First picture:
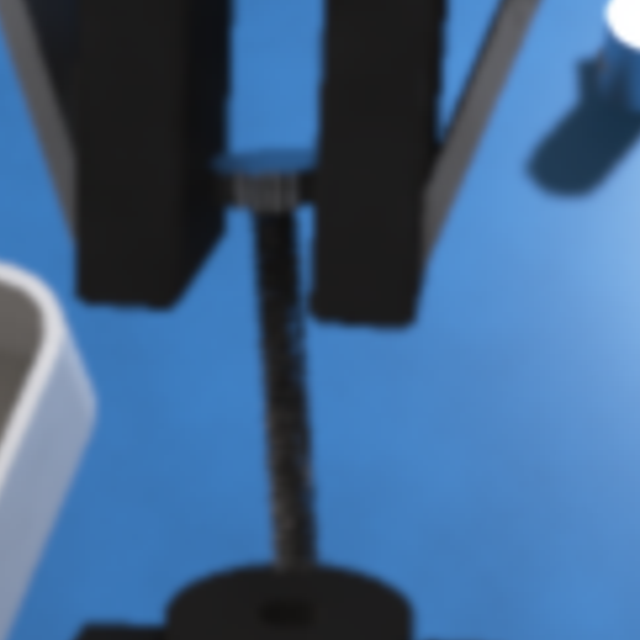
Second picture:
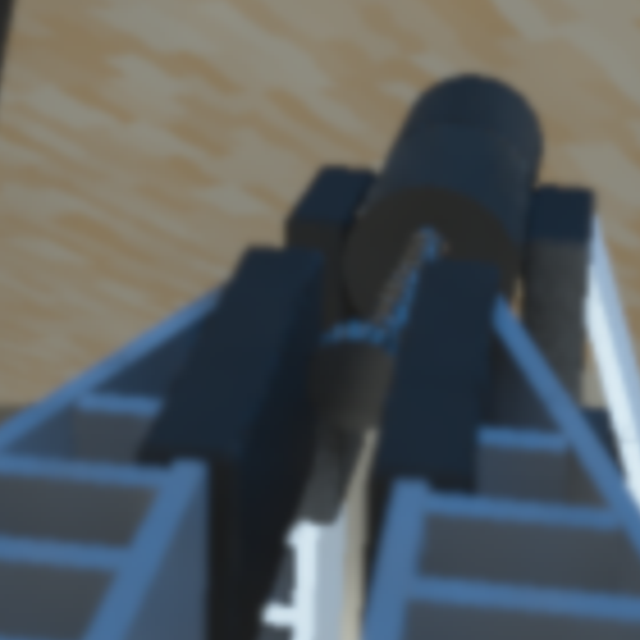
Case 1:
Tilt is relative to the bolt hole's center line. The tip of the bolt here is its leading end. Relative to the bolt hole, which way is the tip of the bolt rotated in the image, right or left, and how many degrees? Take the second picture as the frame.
Right, 3.9 degrees
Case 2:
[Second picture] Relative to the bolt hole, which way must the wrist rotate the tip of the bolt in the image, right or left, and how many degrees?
Left, 3.9 degrees
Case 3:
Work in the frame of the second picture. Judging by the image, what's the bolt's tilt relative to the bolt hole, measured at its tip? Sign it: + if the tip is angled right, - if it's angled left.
3.9°
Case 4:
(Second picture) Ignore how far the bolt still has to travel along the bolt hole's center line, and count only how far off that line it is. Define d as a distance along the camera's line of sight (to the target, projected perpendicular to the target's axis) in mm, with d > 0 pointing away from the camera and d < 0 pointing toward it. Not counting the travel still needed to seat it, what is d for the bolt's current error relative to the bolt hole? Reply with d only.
-2.8
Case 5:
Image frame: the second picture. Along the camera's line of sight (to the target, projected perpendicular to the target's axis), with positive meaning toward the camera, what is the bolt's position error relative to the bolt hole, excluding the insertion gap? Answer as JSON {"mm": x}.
{"mm": 2.8}
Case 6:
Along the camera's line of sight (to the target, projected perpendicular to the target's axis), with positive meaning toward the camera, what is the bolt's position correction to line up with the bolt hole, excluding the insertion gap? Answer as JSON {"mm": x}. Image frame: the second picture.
{"mm": -2.8}
